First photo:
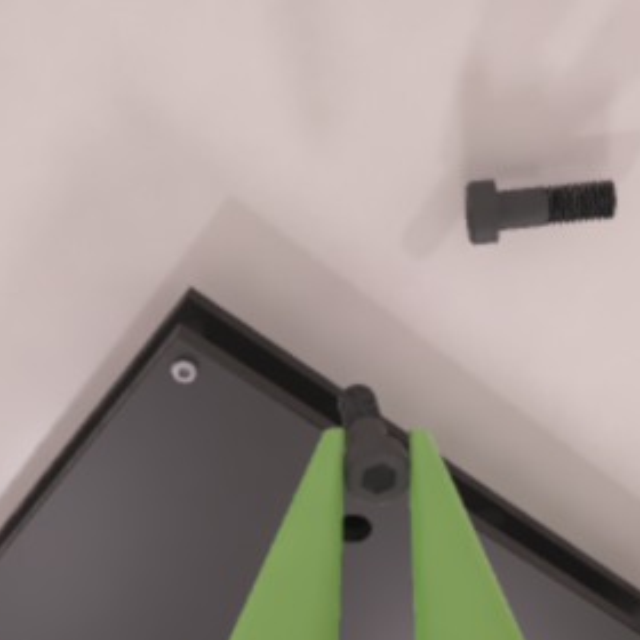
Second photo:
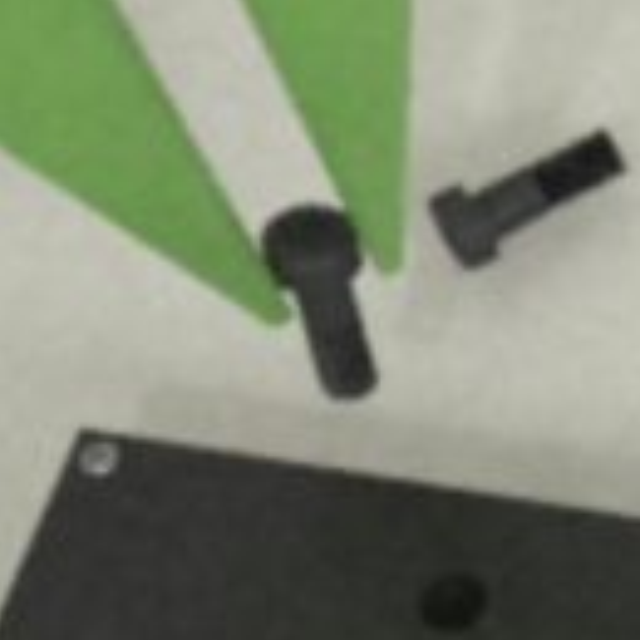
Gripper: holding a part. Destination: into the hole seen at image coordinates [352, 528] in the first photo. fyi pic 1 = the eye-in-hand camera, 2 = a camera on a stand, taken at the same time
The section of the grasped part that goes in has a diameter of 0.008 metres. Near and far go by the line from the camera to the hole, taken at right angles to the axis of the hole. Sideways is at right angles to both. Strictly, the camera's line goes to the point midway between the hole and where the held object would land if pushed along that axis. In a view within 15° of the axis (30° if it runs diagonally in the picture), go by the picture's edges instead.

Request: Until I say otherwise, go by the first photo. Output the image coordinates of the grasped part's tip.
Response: [356, 400]

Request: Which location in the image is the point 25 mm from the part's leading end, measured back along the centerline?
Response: [376, 467]

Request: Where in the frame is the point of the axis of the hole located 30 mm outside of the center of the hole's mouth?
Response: [355, 626]

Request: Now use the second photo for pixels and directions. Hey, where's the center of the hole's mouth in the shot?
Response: [453, 603]

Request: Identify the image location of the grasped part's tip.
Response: [349, 382]

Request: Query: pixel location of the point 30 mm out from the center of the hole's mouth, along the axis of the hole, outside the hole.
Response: [394, 478]

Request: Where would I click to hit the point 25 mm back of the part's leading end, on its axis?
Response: [312, 252]

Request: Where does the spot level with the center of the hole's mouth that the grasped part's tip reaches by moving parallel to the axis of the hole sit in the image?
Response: [355, 394]

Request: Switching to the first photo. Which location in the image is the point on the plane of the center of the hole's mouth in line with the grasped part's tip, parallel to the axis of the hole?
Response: [356, 392]

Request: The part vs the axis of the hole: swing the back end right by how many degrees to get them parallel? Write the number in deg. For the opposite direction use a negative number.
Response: -7

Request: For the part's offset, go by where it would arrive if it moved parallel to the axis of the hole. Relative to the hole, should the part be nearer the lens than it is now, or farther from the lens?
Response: Farther

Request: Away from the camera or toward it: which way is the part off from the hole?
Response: toward

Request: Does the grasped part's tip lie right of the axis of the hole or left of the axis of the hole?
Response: right

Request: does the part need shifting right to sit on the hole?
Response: no

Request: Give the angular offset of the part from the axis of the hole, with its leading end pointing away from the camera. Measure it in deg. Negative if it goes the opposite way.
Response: 4

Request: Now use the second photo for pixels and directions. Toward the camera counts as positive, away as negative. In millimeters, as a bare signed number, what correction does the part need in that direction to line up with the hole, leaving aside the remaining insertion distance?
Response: 38.2

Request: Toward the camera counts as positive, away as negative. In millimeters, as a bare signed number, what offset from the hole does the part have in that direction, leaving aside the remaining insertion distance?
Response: -38.2
